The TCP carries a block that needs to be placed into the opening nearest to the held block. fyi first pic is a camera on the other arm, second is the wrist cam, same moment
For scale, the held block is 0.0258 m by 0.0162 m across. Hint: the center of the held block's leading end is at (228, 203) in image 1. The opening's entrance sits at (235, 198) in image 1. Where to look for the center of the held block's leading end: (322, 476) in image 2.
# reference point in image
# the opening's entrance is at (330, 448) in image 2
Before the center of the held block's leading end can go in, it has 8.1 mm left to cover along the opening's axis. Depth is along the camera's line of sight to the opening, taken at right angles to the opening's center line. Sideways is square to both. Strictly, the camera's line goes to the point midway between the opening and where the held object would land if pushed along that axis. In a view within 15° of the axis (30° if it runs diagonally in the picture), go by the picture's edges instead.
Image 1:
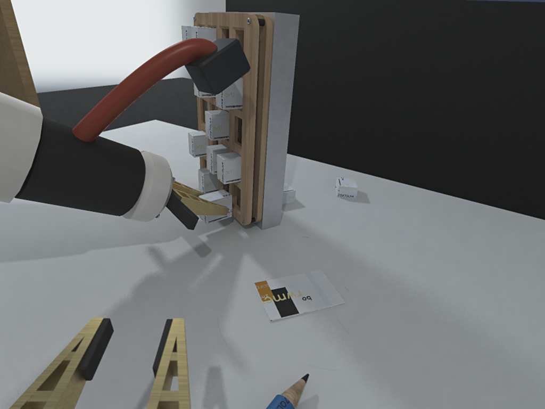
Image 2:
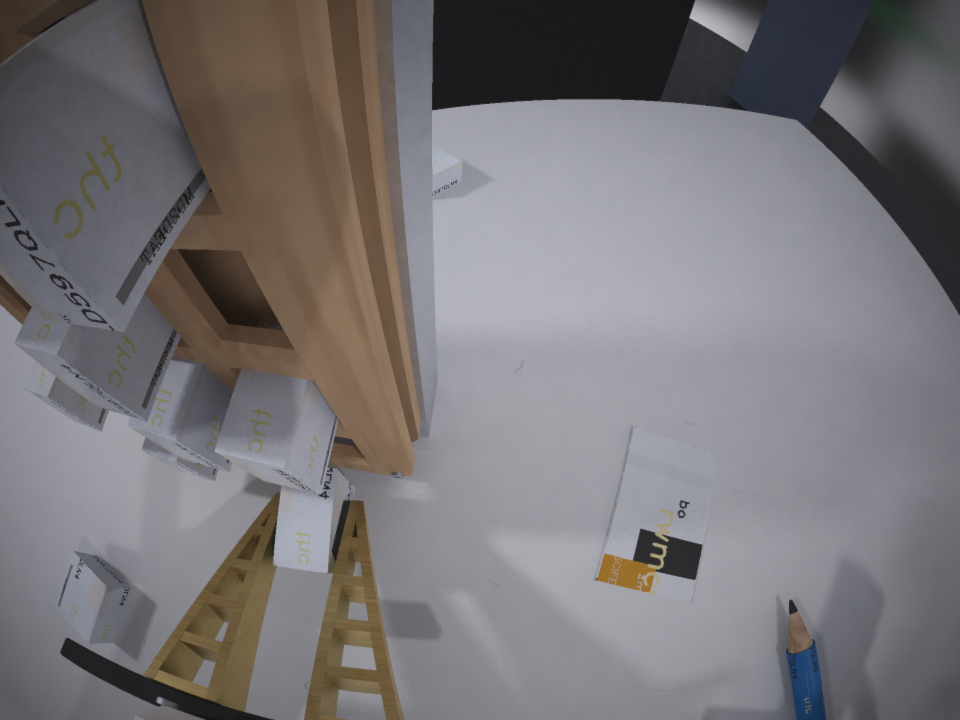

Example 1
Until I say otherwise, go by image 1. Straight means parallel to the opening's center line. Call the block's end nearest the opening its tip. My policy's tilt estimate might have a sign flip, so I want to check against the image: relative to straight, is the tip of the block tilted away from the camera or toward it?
The tip is tilted away from the camera.

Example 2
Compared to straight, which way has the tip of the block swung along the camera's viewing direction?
Away from the camera

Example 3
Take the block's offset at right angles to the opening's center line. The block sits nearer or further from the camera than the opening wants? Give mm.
Further, 5 mm.

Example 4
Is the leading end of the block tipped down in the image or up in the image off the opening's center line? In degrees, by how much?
Up, 3°

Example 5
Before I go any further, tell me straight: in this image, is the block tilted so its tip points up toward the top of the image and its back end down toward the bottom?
Yes
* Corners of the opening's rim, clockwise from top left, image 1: (232, 184), (239, 190), (239, 212), (232, 205)
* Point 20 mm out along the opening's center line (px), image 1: (218, 202)
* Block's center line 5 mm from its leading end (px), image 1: (223, 204)
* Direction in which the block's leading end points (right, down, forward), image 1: [0.77, -0.25, 0.58]
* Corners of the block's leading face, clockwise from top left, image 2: (284, 463), (336, 467), (355, 486), (310, 482)
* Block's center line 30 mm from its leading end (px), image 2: (313, 570)
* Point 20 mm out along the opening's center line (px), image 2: (317, 511)
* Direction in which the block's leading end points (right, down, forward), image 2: [0.00, -0.87, 0.49]
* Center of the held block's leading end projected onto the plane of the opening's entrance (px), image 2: (327, 452)
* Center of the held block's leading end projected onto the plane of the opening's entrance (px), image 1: (234, 201)
